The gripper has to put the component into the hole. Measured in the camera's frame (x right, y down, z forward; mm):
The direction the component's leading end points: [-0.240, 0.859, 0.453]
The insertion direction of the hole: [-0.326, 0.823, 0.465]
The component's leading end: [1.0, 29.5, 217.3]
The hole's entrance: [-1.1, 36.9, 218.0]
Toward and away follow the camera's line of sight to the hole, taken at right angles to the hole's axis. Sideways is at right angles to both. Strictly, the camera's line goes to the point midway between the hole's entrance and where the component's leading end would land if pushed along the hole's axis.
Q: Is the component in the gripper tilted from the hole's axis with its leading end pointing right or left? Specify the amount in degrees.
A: Right, 5°

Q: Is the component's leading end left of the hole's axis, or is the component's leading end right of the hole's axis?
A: Left

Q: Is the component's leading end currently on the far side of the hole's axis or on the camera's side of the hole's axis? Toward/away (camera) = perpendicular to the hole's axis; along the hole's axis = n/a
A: Far side
